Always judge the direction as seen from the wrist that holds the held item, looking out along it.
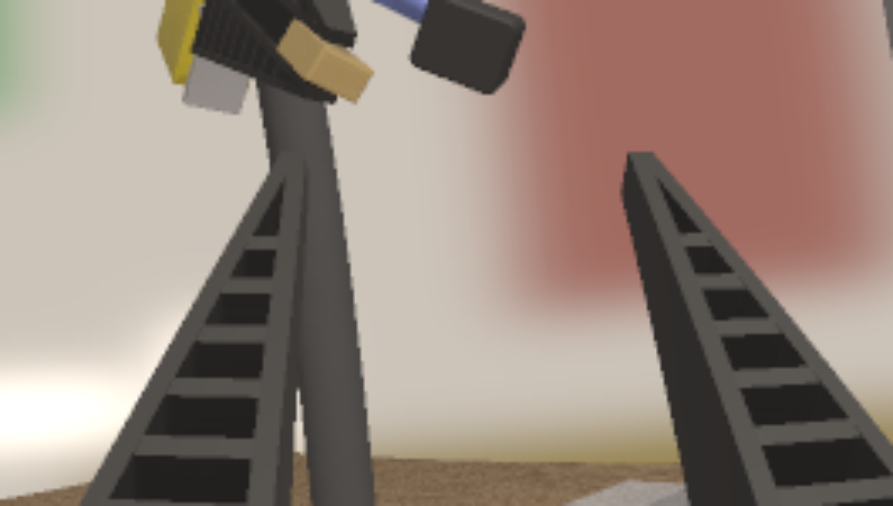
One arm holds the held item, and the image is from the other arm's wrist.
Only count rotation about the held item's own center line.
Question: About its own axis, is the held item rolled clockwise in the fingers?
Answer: No
